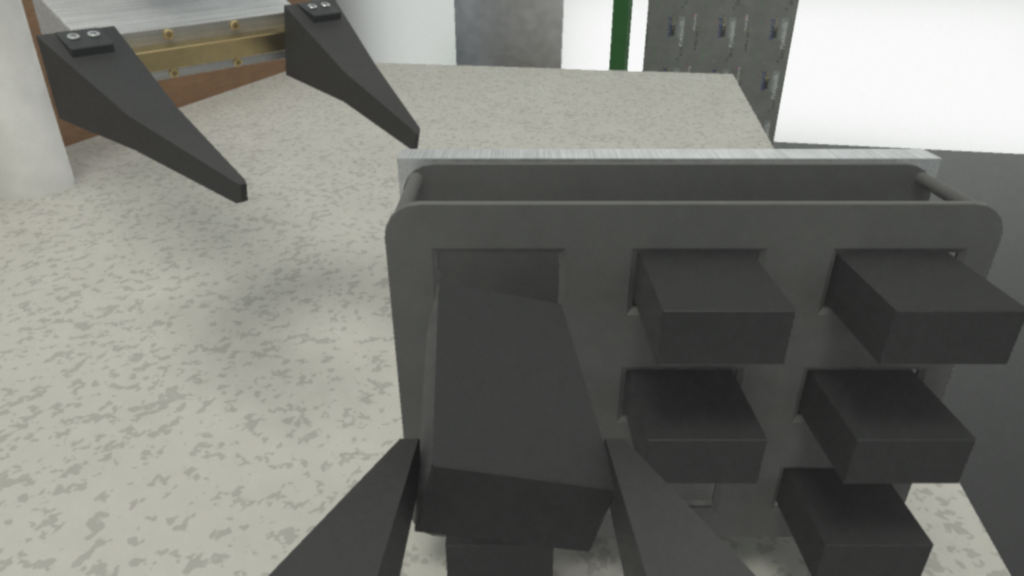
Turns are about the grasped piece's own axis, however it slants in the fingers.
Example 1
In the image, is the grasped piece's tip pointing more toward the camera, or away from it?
Away
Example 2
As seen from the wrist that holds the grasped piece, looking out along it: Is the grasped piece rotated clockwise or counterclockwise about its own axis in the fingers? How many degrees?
Clockwise, 14 degrees
